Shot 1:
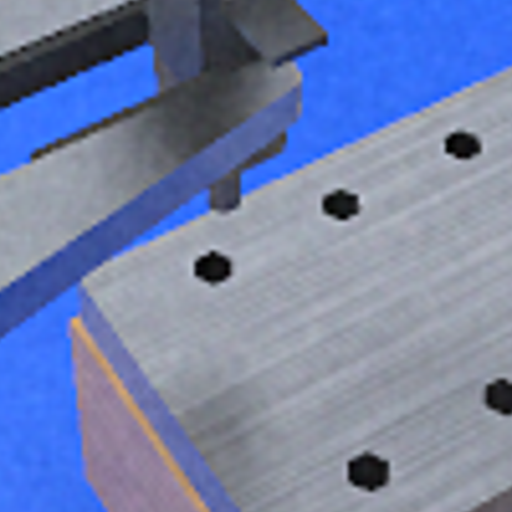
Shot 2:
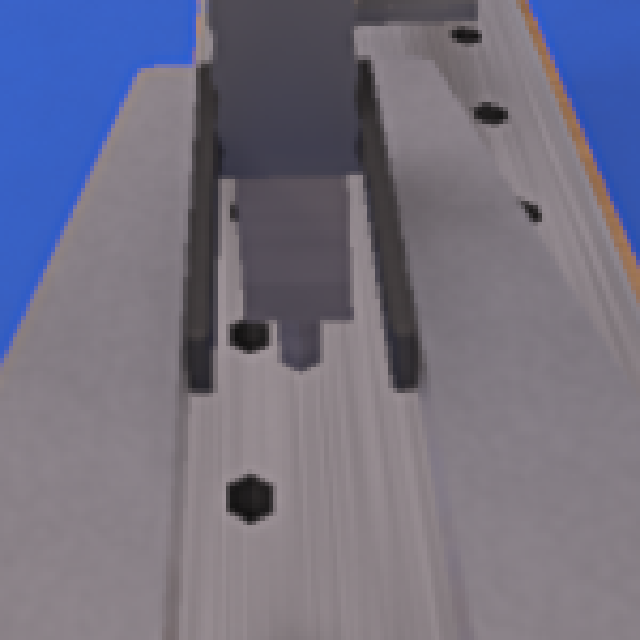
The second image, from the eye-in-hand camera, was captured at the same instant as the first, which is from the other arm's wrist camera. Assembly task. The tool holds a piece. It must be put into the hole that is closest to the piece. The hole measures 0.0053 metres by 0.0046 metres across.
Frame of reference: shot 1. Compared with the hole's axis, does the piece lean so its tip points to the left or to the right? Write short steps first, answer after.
Tip at x=223, y=200
30 mm back along its center line: x=219, y=20
If it were straight, that would be at x=226, y=25
The difference has a component of 7.4 px to the left
At about 9.39 px/mm, that's 7.4 / 9.39 = 0.8 mm
Its top leans asin(0.8 / 30) = 2° that way, so its tip points to the right
Answer: Right
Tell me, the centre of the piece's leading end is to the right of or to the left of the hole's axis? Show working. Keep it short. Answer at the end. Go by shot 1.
Tip at x=223, y=200, hole at x=213, y=267
Gap along the axis ≈ 21.2 mm
Pushed straight in, it lands at x=220, y=301
Its miss has a component of 8.1 px to the right
Scale that way ≈ 7.6 px/mm
Offset = 8.1 / 7.6 = 1.1 mm
Answer: Right
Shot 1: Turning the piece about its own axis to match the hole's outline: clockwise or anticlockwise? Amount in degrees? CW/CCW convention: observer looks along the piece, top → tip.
0 deg
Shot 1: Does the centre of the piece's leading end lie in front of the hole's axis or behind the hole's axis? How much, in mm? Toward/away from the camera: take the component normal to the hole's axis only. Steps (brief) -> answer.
Shot 1: tip at x=223, y=200, hole at x=213, y=267
Shot 2: tip at x=300, y=353, hole at x=250, y=498
Let g be the gap along the axis, d the offset away from shot 1's camera, and s the offset to the right in shot 1
s ≈ 1.1 mm
In shot 1 it looks 8.1 mm out along the axis: 0.59 g + 0.81 d = 8.1
In shot 2 it looks 5.1 mm across the axis (right is positive): -0.83 d + 0.56 s = 5.1
Solving: g = 21.1 mm, d = -5.4 mm
Answer: In front, 5.4 mm
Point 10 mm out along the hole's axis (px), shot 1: x=214, y=221
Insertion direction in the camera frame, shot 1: [0.03, 0.62, 0.78]
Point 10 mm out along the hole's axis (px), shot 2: x=248, y=424
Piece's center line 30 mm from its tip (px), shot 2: x=285, y=82
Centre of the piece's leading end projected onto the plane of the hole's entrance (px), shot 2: x=302, y=518
